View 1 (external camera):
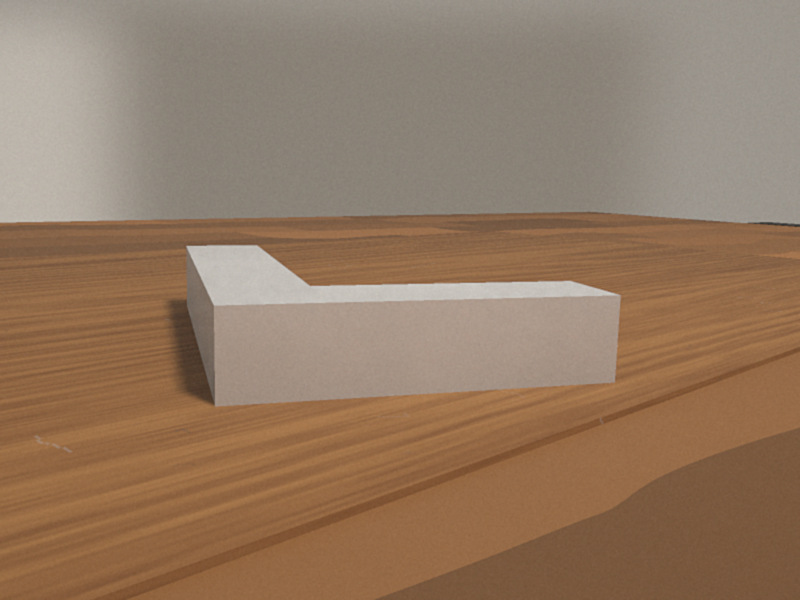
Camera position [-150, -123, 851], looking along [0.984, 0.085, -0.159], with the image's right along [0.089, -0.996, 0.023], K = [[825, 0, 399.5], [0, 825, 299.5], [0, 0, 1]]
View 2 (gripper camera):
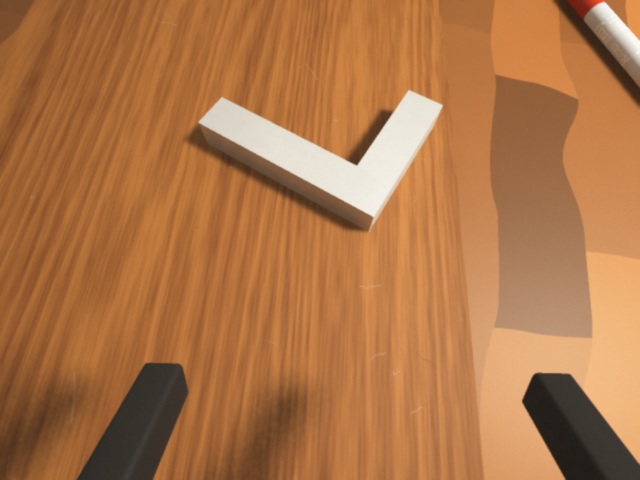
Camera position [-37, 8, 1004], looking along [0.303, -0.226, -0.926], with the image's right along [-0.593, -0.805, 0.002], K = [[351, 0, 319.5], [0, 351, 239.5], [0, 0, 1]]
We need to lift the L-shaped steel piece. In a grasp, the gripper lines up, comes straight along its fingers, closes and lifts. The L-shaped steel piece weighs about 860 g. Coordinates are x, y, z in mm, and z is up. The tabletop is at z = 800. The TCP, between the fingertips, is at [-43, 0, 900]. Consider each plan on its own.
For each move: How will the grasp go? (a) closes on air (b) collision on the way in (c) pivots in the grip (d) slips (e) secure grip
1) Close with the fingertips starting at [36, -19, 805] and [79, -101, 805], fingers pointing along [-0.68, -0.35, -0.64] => e
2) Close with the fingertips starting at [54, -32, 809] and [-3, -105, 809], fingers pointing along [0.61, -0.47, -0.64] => d
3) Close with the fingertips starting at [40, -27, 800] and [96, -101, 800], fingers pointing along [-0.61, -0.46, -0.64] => b
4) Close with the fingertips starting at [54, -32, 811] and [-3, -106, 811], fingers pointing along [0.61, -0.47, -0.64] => d
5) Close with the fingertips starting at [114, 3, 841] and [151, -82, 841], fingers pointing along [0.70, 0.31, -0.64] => a
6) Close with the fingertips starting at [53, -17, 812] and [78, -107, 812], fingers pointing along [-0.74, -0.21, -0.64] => e
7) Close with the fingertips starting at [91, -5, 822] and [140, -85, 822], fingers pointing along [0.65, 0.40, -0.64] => d
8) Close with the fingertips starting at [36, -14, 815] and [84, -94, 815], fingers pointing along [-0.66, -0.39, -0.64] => e
